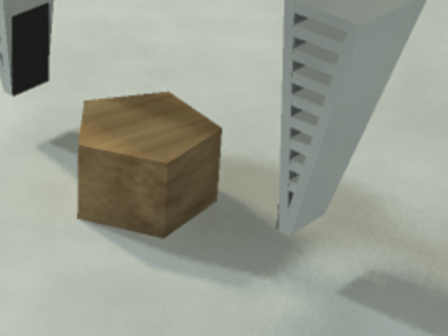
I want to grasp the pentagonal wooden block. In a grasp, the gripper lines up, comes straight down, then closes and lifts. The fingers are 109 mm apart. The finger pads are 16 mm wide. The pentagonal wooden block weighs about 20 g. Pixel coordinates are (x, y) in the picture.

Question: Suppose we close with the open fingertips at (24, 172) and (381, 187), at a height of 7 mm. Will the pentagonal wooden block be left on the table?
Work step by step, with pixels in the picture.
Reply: Way in: clear.
The fingers overlap it by 19 mm from their tips.
Width at the pads: 42 mm
Once gripped, the pads press on it head-on.
Weight: about 20 g
Center of mass: (142, 161), 2 mm horizontally from the middle of where it's gripped
The pads can hold that.
Answer: No.
